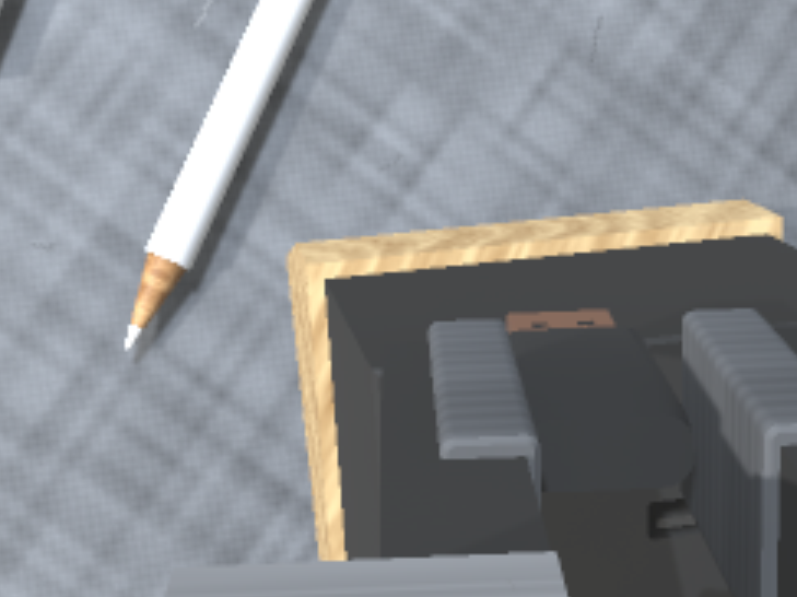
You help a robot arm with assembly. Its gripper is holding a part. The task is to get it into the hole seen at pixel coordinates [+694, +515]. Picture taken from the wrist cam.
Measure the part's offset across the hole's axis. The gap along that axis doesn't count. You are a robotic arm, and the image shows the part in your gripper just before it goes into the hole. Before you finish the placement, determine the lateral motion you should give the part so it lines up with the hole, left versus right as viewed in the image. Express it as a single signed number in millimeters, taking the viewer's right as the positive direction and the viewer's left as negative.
+21.8 mm
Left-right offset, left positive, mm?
21.8 mm
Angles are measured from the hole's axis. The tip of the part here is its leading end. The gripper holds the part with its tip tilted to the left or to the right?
The tip is tilted to the right.
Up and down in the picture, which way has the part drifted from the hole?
Up
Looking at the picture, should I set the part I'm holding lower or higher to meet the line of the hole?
lower
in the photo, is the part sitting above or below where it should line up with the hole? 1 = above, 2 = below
1
